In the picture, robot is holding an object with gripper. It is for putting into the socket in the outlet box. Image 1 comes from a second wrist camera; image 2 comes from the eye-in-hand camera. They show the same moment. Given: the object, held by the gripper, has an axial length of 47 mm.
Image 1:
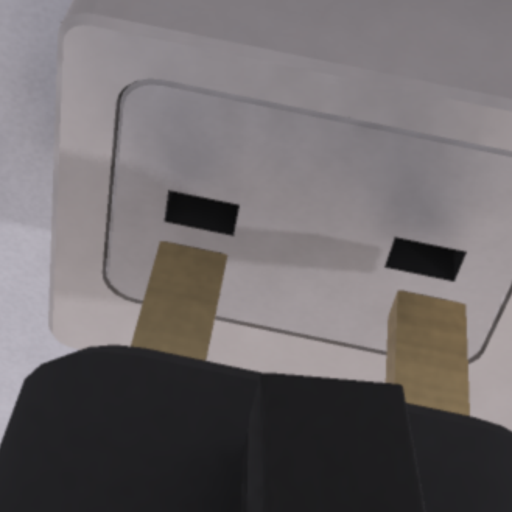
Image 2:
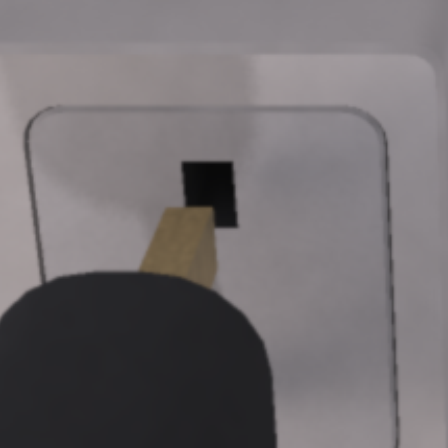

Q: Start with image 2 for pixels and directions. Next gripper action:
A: It's lined up and straight, so guide it straight in.
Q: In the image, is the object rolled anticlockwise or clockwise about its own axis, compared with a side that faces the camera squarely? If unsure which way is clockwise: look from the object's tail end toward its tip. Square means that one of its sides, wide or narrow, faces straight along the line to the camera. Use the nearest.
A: Anticlockwise
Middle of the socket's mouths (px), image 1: (313, 236)
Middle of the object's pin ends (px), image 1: (309, 281)
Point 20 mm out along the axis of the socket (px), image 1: (288, 436)
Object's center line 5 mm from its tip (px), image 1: (303, 328)
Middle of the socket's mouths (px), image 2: (218, 297)
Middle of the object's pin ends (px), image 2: (203, 340)
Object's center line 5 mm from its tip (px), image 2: (187, 384)
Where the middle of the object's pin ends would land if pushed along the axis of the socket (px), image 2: (217, 299)
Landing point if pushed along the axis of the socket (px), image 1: (314, 237)
